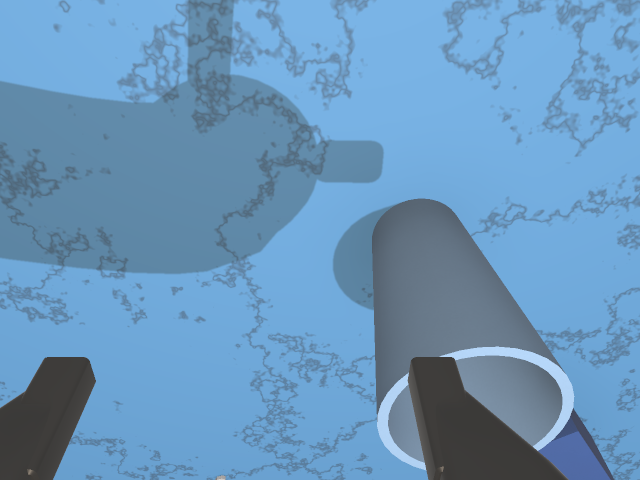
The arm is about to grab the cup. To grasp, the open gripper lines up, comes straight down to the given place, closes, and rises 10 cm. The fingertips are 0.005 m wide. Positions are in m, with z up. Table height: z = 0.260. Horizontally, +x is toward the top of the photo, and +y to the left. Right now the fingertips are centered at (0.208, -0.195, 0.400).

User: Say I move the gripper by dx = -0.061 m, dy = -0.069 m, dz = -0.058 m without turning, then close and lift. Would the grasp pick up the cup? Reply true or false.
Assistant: false

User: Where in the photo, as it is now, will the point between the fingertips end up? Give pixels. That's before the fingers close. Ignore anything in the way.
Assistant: (474, 363)

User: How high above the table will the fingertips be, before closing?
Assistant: 0.082 m
